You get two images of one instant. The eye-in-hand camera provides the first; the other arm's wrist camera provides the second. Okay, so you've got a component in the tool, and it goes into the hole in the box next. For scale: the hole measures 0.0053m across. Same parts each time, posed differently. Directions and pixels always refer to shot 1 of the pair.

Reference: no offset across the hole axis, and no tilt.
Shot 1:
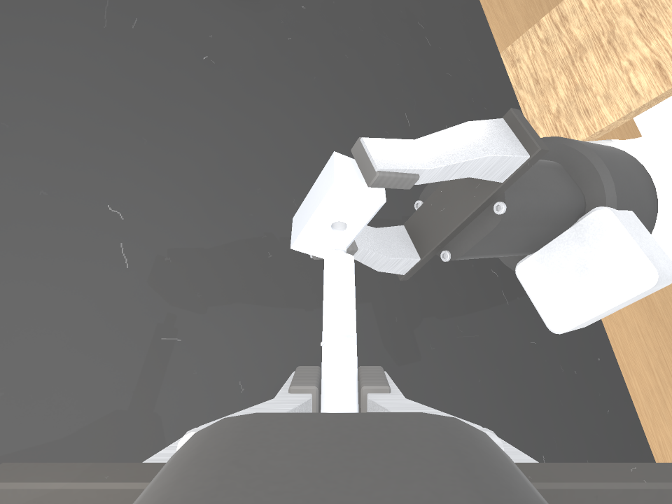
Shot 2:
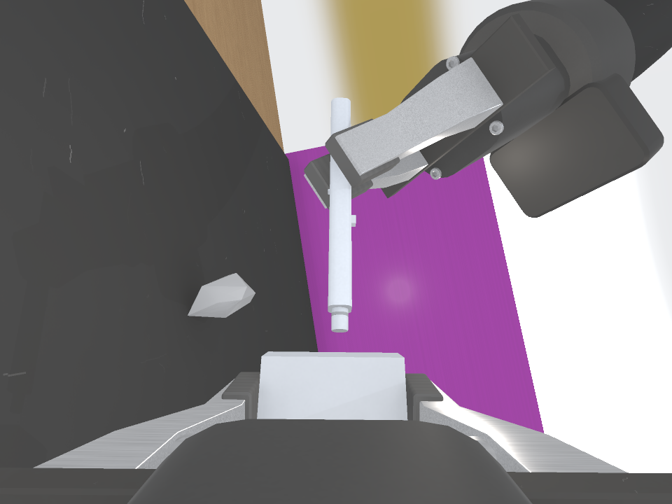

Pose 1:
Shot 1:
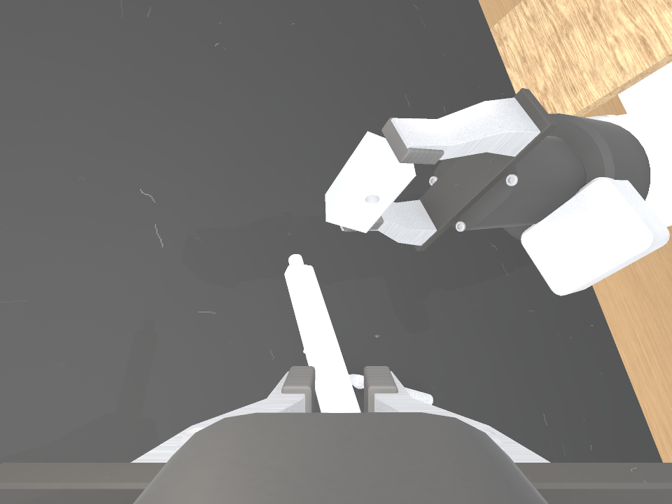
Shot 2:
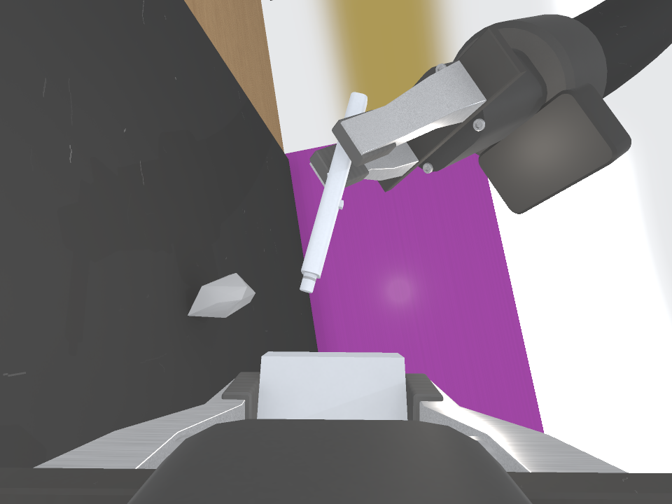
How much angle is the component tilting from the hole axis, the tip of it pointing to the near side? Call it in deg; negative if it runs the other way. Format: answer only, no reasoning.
-8.6
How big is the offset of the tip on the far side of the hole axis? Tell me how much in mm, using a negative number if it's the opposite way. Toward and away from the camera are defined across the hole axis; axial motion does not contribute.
-2.1
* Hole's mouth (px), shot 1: [372, 200]

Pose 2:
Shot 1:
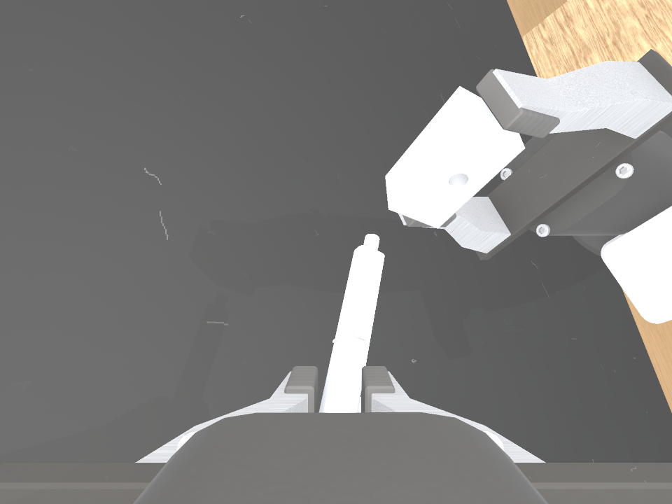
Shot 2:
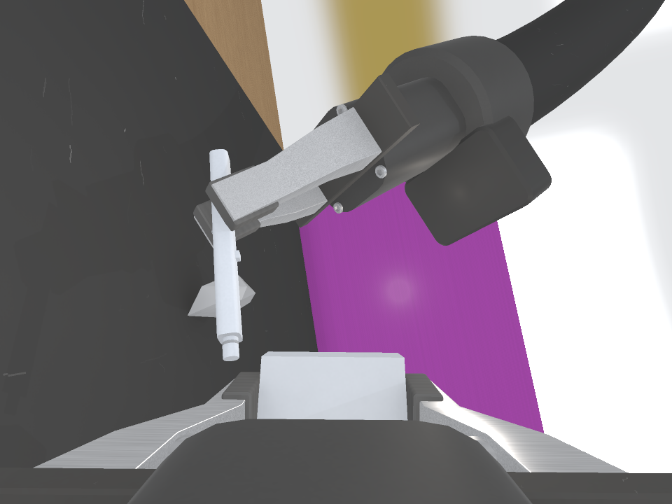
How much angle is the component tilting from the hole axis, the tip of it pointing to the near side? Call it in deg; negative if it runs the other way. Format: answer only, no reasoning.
+2.8
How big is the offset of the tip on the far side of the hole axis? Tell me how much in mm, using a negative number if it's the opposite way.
+17.6
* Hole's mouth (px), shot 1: [458, 181]

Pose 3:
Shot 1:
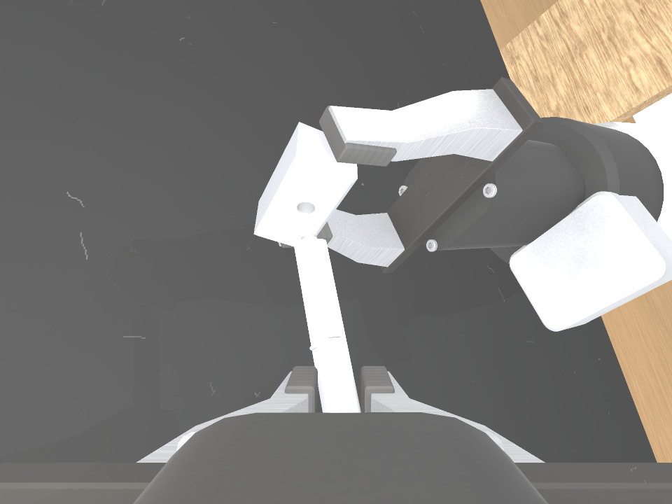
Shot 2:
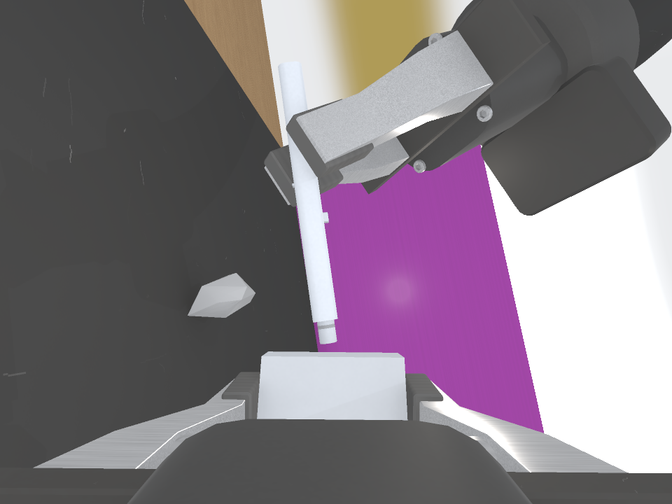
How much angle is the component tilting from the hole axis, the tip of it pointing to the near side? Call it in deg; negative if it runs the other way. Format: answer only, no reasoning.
+14.6
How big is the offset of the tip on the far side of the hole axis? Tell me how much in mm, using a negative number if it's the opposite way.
+3.4
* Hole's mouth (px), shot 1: [305, 208]

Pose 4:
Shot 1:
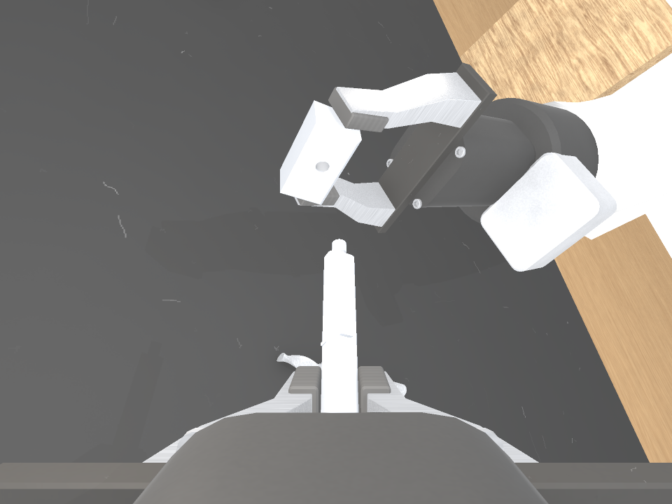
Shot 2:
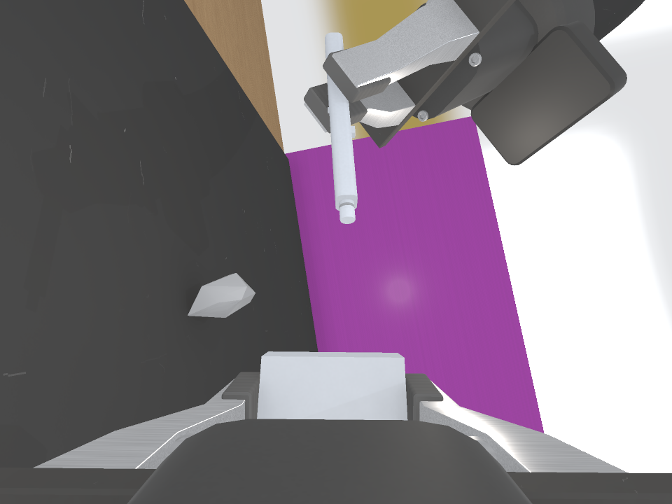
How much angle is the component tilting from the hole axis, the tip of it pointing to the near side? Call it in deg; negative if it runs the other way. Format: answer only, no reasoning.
+1.4
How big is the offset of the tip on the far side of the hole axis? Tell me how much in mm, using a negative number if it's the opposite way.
-0.9
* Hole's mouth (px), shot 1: [322, 167]
